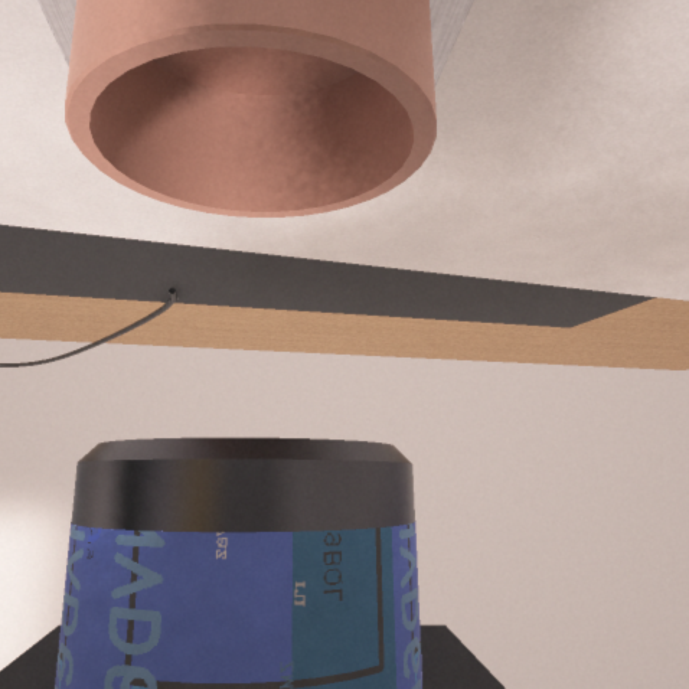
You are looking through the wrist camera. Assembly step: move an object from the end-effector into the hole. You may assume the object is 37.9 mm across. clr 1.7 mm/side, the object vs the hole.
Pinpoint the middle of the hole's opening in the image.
[254, 148]
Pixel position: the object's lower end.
[248, 446]
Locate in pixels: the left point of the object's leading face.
[101, 445]
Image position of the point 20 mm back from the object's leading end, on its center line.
[244, 634]
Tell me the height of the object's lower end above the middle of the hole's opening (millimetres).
38 mm
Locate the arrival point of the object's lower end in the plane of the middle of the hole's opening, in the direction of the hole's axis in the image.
[256, 153]
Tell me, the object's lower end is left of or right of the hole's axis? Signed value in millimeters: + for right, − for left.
0
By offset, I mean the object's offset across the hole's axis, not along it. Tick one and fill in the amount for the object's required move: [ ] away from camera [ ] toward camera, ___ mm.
Toward camera, 1 mm
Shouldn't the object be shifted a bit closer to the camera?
Yes
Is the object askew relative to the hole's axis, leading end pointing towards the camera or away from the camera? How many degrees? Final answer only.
0°
